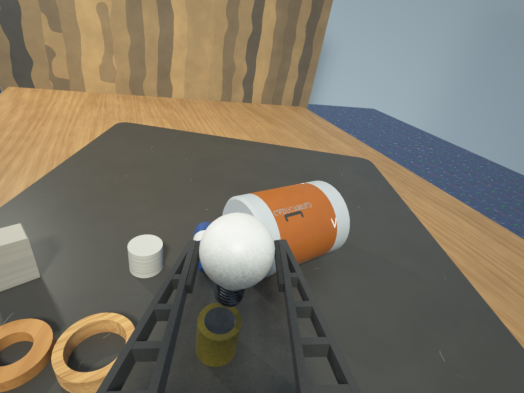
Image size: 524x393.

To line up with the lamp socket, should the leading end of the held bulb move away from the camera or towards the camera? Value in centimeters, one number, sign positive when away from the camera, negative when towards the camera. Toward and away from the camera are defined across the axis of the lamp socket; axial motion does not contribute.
-1.1

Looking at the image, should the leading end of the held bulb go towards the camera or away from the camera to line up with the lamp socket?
towards

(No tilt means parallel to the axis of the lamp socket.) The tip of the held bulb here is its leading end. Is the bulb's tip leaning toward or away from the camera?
It's leaning away from the camera.

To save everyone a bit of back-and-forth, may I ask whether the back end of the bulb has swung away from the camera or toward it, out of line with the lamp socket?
Toward

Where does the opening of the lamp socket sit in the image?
(220,320)

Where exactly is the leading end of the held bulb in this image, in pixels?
(228,294)

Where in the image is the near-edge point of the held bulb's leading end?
(227,306)

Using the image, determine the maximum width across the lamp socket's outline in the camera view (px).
32

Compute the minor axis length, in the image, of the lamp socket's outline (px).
27

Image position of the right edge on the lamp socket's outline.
(235,321)

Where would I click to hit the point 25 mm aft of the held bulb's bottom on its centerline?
(234,267)

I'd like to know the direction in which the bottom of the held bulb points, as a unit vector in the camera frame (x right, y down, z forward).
[-0.18, 0.76, 0.62]

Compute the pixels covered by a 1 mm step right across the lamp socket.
1.8

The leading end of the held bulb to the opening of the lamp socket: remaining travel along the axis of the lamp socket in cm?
0.8 cm

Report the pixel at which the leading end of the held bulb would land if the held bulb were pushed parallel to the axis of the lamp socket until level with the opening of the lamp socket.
(227,304)

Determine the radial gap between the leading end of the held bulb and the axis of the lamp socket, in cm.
1.2

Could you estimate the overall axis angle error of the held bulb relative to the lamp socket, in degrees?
8
